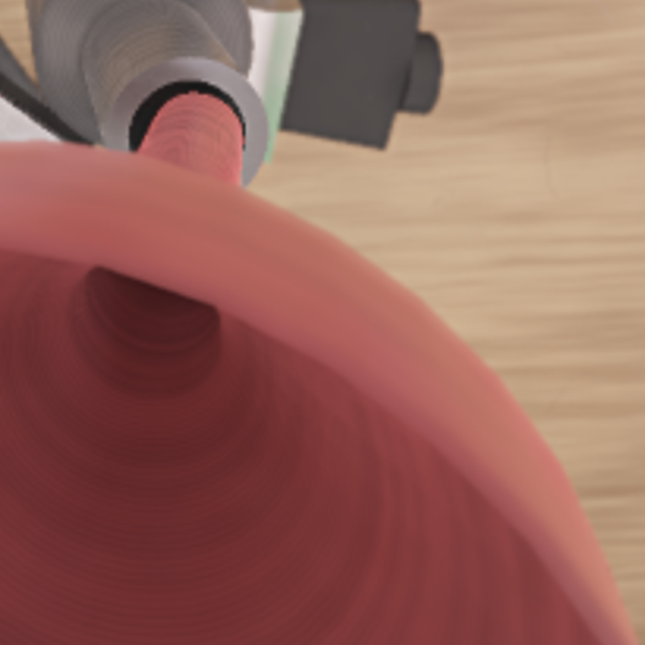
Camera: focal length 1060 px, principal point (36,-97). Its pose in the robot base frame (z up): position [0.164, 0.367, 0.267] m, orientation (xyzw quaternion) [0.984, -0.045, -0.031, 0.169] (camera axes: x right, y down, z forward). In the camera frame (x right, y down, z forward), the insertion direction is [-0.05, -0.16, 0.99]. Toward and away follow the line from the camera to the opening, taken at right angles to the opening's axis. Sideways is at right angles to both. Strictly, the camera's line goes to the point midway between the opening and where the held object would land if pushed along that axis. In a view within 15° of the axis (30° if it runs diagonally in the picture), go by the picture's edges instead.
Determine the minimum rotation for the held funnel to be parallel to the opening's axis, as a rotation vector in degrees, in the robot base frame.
[3, 16, -3]

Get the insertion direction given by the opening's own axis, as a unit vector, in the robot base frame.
[-0.11, -0.17, -0.98]

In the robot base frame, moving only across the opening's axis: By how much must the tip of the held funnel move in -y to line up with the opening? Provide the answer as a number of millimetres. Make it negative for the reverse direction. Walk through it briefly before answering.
Move right ≈ -1.1 mm, along [0.93, 0.34, -0.16]
Move away from the camera ≈ 1.6 mm, along [0.36, -0.92, 0.12]
y: -1.1 × 0.34 + 1.6 × -0.92 = -1.8 mm
Answer: 1.8

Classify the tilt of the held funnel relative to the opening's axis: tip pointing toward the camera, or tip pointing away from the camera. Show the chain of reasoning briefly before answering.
Tip at (197,137)
50 mm back along its center line: (136,354)
If it were straight, that would be at (322,381)
The difference has a component of 87.4 px toward the camera
At about 11.53 px/mm, that's 87.4 / 11.53 = 7.6 mm
Its back end leans asin(7.6 / 50) = 9° that way, so its tip points away from the camera
Answer: Away

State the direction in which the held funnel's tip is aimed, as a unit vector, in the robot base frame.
[0.18, -0.22, -0.96]

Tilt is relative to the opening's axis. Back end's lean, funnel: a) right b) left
b

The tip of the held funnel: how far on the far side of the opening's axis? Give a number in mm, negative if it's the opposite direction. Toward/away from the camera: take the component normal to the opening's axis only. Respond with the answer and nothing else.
-1.6

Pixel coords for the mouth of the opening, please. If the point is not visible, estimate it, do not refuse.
(187,136)

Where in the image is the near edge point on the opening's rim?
(162,86)

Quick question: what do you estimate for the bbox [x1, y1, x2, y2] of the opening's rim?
[128, 80, 245, 192]

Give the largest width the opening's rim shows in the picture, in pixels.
119

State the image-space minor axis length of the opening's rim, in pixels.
111

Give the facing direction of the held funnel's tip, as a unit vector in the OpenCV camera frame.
[0.24, -0.13, 0.96]

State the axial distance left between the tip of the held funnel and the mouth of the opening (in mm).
4.9

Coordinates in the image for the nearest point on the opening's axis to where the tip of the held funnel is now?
(194,151)

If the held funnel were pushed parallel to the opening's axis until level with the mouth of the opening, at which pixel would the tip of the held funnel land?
(189,122)
